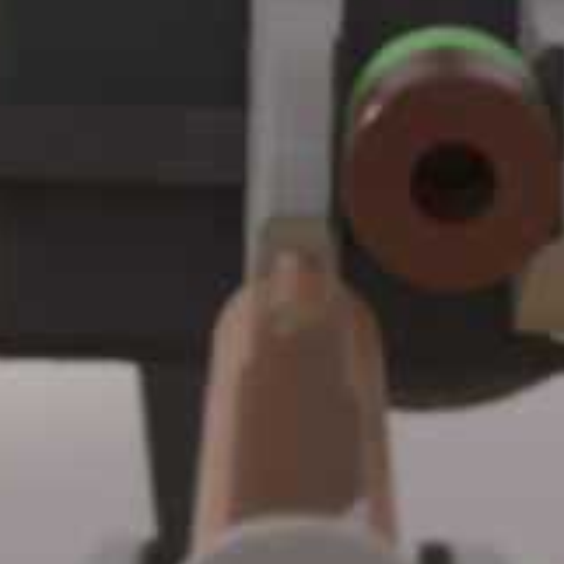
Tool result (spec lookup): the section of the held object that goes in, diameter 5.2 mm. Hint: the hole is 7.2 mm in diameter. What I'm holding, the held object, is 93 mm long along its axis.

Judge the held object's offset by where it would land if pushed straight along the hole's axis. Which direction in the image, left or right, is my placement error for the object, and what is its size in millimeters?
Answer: Left, 12.2 mm
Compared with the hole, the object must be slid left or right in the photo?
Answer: Right
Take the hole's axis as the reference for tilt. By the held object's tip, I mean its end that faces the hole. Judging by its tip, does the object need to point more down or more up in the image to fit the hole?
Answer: down
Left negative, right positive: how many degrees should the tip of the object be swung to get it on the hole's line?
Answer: 1.8°
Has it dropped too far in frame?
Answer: Yes
